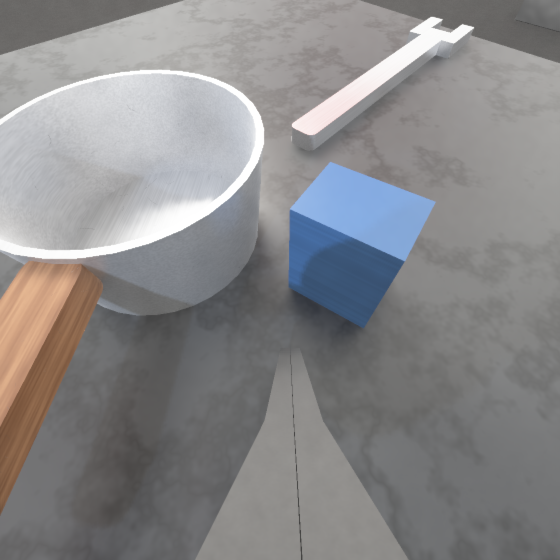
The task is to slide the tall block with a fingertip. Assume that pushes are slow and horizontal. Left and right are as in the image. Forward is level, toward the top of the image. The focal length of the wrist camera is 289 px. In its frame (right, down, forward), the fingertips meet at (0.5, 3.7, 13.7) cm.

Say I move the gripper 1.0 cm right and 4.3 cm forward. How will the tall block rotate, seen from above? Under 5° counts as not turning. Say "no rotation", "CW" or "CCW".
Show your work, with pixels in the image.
The push goes from (290, 357) to (306, 279).
In the image, it goes mostly up.
The center of mass is at (348, 252). Projected to the push's height, it's at (340, 277).
The push's line passes left of the center of mass.
Pushing up, left of the center of mass, turns it clockwise.
Answer: CW
